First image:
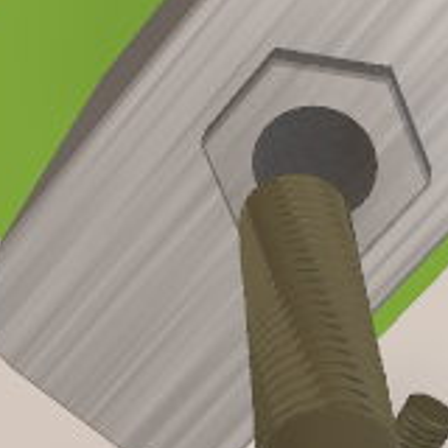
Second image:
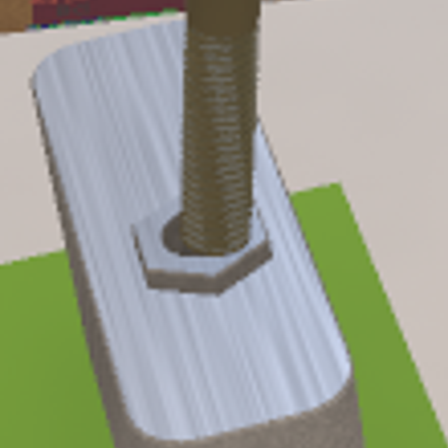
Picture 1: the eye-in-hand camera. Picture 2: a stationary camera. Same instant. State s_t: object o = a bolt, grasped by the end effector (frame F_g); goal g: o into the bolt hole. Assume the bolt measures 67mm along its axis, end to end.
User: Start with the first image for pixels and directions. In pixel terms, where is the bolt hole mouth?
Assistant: x=314, y=164

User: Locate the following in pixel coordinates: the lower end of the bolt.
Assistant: x=294, y=220

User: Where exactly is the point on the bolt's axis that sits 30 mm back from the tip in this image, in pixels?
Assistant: x=323, y=421

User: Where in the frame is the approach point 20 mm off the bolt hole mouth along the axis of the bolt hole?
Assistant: x=295, y=260

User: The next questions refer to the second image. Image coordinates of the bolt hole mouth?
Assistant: x=199, y=231

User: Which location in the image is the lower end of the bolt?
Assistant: x=215, y=236

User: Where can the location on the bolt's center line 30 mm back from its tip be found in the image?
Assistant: x=221, y=52

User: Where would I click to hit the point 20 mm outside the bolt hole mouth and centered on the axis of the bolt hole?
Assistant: x=179, y=118

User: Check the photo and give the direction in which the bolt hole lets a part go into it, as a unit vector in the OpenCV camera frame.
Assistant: [0.09, 0.80, 0.60]

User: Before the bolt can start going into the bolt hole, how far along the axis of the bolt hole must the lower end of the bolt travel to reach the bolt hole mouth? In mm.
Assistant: 2 mm

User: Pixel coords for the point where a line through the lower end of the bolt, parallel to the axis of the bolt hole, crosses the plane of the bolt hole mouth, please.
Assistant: x=217, y=248

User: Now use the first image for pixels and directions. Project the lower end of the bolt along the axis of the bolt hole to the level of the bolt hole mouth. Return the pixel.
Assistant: x=296, y=211

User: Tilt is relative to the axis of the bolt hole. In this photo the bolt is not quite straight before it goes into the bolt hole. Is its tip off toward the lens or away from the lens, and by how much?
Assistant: Toward the lens, 3°

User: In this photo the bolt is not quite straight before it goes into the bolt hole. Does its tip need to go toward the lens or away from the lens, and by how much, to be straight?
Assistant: Away from the lens, 3°

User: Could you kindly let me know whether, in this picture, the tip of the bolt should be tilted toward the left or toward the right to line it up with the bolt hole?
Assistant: The tip should be tilted toward the right.

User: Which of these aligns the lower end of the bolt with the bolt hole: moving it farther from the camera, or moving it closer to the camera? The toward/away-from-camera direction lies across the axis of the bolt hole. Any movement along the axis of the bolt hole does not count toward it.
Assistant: Closer

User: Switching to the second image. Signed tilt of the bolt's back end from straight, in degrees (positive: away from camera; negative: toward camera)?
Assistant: +3°

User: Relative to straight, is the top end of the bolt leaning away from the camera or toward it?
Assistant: It leans 3 degrees away from the camera.
